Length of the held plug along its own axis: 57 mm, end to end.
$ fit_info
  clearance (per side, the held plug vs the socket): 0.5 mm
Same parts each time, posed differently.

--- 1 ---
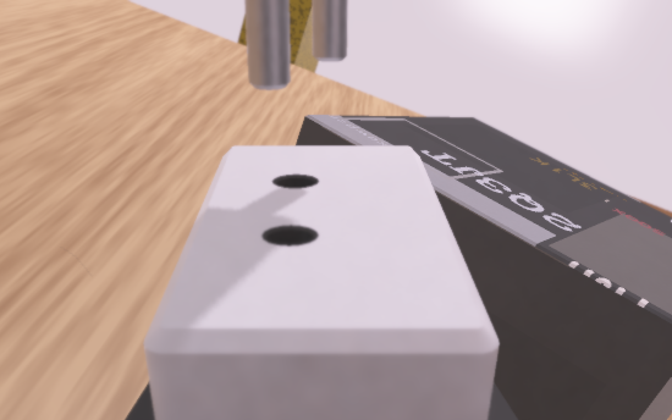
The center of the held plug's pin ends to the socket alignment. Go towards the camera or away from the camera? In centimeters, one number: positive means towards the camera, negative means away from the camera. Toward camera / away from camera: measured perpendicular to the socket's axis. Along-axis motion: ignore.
0.56

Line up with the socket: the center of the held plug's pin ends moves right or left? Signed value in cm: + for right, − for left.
-0.14

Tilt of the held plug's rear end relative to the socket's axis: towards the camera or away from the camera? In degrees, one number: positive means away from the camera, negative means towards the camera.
0

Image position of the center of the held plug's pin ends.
(302, 72)

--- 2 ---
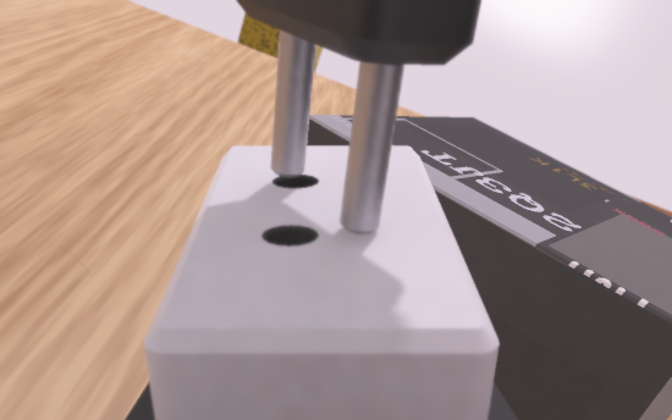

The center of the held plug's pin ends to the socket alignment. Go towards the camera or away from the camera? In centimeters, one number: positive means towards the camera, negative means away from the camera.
0.02

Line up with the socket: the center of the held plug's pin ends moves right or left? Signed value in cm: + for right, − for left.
-0.32

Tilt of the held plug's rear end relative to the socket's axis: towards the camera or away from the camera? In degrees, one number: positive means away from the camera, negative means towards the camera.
0

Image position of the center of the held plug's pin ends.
(319, 198)

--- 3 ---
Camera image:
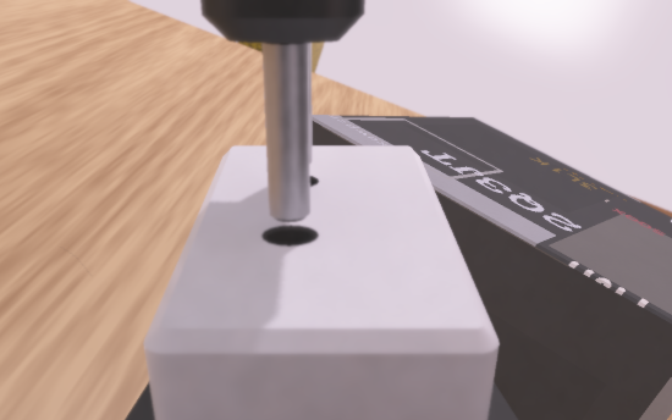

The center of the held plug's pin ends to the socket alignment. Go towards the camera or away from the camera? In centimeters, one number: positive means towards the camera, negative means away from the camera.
0.00

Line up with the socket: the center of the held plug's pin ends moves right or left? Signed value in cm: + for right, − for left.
0.00

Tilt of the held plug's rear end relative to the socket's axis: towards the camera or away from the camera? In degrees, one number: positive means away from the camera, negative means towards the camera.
0

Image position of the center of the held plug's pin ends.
(292, 188)

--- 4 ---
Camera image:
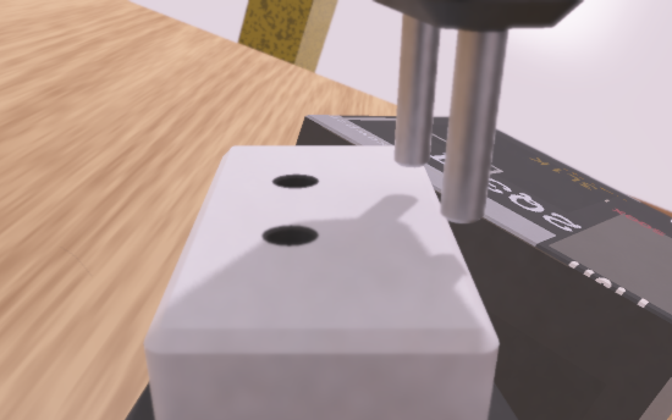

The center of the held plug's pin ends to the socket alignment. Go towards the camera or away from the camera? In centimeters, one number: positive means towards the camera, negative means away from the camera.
-0.36

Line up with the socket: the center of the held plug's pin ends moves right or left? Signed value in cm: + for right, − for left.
-1.62

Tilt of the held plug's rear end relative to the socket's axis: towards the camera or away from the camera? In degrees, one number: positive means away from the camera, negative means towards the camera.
0

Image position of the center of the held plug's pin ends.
(433, 187)

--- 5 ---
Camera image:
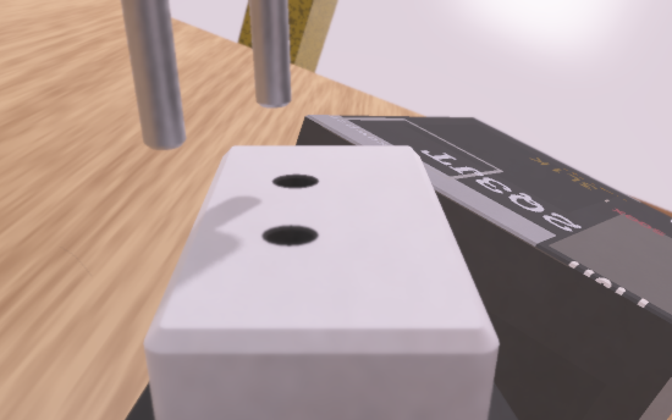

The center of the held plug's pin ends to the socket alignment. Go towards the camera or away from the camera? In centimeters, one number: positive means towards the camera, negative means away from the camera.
0.11

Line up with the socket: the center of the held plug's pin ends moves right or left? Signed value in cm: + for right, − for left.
0.75

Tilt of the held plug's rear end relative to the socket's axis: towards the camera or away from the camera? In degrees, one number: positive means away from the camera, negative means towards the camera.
-2

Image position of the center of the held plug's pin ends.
(224, 123)

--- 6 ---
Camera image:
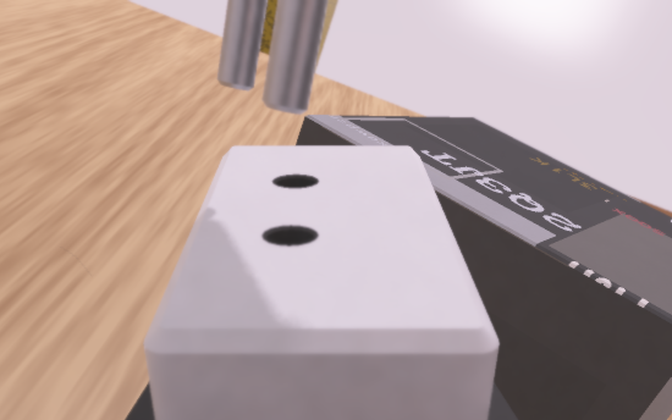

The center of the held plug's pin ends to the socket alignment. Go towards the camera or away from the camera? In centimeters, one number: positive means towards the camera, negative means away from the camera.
-0.30

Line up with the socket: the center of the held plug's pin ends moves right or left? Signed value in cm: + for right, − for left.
0.37

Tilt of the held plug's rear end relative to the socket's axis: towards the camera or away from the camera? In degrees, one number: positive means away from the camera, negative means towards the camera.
8

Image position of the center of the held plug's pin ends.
(256, 97)

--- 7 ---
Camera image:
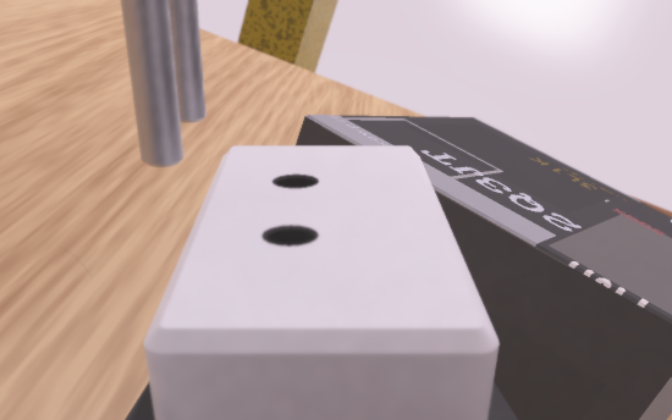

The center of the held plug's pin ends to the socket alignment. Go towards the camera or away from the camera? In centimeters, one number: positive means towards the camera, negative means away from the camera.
0.28

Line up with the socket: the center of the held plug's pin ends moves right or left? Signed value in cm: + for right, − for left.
1.30

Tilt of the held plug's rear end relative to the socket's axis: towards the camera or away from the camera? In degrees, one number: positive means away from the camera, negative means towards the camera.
0

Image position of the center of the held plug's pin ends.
(177, 138)

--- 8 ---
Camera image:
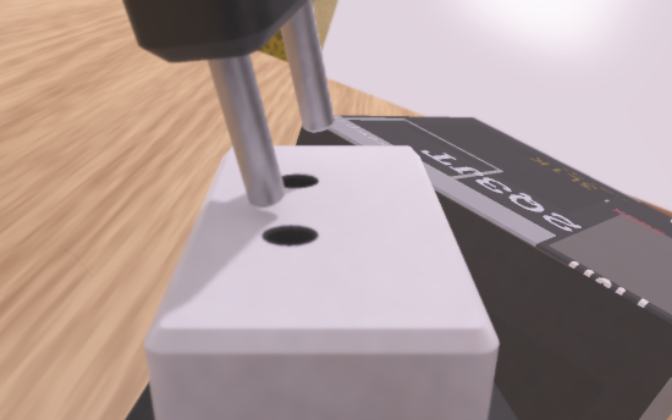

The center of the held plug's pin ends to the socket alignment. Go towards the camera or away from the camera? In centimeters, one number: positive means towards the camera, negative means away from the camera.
0.65

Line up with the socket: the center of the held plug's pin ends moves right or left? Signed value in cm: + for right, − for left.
-0.04

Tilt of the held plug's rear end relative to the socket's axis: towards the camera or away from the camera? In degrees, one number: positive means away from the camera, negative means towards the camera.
-9

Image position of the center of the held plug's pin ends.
(295, 160)
